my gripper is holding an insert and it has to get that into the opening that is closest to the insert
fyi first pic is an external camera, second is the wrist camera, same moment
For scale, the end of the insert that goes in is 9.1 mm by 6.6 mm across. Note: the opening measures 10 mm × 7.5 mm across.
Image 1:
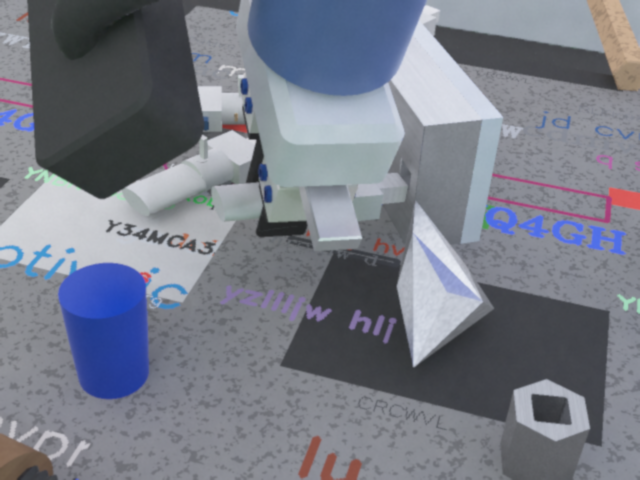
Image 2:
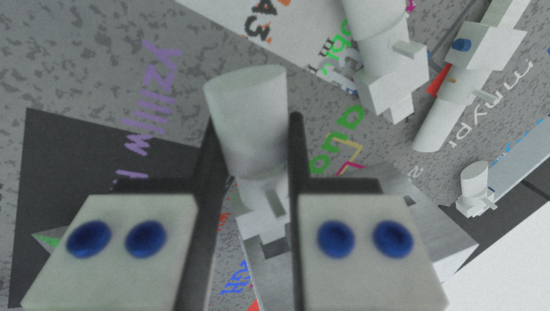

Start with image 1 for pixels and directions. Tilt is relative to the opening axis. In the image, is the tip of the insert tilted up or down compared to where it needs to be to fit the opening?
down

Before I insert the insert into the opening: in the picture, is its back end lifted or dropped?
Lifted

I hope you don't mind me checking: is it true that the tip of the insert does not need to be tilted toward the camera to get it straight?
No

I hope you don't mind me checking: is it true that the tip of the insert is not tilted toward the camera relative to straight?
Yes

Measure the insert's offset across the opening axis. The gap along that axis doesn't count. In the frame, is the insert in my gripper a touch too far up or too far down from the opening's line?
down

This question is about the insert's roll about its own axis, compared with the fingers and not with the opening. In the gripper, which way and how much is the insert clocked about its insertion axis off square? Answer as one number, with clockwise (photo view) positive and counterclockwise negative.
-22°

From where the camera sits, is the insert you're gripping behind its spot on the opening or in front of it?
Behind

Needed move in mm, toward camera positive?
3.2 mm

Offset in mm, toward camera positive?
-3.2 mm
